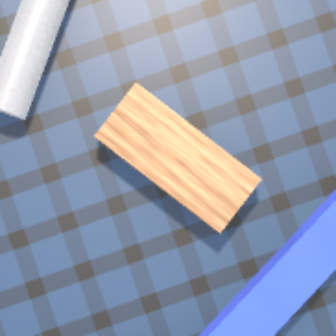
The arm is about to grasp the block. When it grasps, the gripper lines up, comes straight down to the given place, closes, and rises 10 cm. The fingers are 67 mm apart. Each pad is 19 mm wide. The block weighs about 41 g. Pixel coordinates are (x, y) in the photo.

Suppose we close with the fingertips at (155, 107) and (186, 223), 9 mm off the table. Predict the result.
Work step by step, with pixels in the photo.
Way in: a finger hits the block at (135, 97).
Answer: A finger hits the block on the way in.
